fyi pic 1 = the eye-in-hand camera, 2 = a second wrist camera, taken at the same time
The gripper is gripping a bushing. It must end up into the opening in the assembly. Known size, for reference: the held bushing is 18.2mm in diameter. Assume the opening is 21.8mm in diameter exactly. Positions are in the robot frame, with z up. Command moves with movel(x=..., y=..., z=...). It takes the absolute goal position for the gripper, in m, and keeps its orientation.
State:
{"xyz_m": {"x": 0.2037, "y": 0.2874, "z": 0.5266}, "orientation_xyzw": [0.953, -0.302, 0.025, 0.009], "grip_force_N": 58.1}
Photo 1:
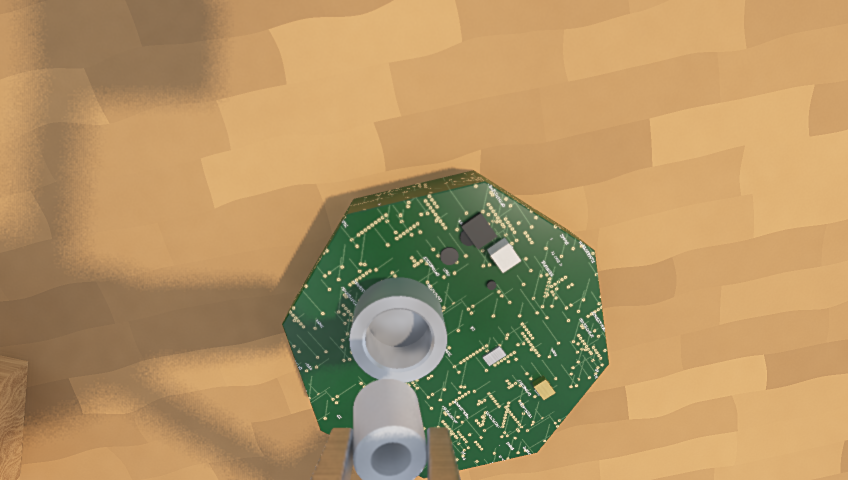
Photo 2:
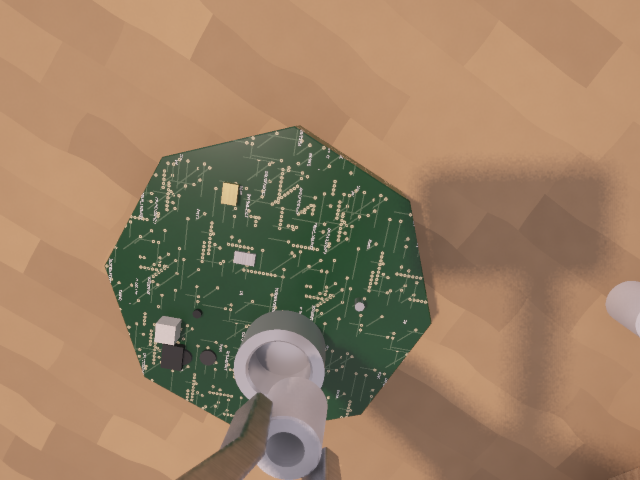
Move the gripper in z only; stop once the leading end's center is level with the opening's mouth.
movel(x=0.2037, y=0.2874, z=0.5035)

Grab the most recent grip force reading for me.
58.1 N

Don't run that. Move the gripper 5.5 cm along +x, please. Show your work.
Now at {"x": 0.2037, "y": 0.2874, "z": 0.5266}
Move by {"x": 0.0550, "y": 0.0000, "z": 0.0000}
x: 0.2037 + 0.0550 = 0.2587
y: 0.2874 + 0.0000 = 0.2874
z: 0.5266 + 0.0000 = 0.5266
Answer: movel(x=0.2587, y=0.2874, z=0.5266)
